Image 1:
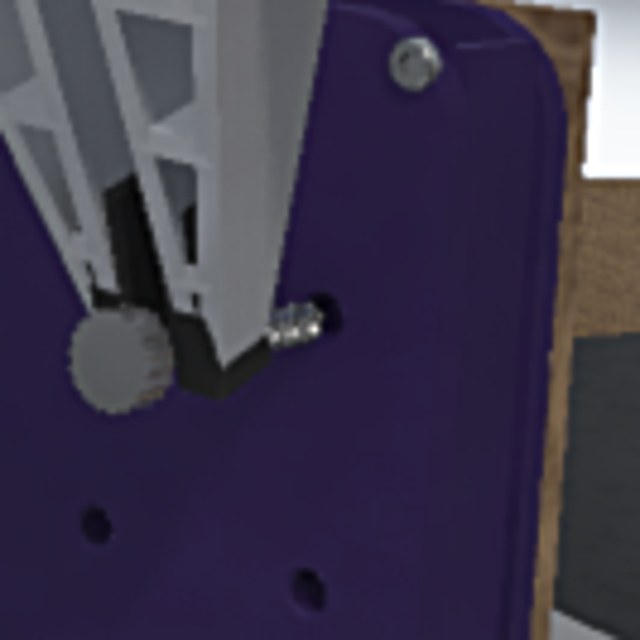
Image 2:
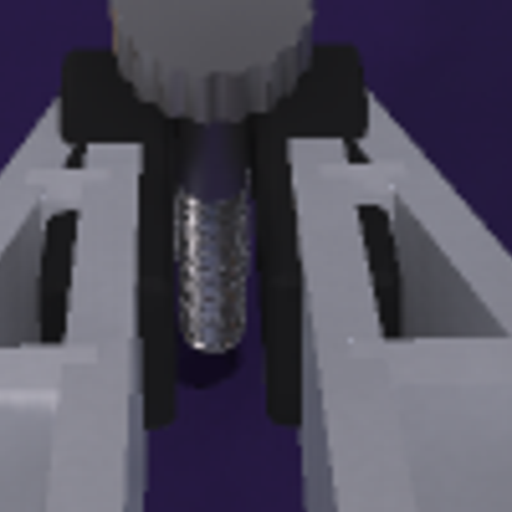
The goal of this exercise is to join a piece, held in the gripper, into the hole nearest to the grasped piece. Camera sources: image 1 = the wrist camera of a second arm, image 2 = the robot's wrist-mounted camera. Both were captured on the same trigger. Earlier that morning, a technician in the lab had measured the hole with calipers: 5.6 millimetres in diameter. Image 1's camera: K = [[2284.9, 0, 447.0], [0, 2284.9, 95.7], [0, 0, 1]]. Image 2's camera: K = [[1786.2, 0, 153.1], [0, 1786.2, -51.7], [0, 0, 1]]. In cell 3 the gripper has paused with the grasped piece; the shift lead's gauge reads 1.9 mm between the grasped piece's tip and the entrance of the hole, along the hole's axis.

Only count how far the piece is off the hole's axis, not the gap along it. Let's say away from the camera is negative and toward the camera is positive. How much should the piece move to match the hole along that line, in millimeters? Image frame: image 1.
+1.2 mm
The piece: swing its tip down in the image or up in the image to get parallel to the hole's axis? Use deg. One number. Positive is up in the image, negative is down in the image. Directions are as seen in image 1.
2
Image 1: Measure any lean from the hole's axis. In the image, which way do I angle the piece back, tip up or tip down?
Tip up
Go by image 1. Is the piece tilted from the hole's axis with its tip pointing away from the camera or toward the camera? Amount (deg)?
away, 1°
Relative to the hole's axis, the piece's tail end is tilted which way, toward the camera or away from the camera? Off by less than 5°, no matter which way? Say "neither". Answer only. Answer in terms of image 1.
neither
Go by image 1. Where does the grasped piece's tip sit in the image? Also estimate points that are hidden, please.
(307, 323)
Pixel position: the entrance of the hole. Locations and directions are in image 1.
(322, 316)
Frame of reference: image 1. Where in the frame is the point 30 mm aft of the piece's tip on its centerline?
(153, 353)
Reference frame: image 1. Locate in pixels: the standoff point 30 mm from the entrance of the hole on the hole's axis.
(170, 356)
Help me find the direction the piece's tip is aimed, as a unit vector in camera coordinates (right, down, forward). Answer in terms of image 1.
[0.55, -0.03, 0.83]
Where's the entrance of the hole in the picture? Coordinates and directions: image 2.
(200, 346)
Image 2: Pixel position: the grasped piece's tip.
(212, 324)
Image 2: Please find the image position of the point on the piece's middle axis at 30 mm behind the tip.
(212, 76)
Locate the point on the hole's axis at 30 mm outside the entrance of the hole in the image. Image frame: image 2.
(195, 90)
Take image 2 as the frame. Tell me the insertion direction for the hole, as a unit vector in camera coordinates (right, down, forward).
[0.03, 0.69, 0.72]
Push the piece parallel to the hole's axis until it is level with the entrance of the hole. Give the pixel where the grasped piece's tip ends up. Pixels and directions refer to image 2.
(212, 337)
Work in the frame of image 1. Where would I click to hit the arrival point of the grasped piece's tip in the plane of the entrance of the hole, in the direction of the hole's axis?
(315, 320)
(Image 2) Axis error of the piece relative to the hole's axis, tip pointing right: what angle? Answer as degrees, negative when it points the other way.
0
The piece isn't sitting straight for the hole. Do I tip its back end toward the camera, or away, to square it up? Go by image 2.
Away
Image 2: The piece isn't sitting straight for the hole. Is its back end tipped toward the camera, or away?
Toward
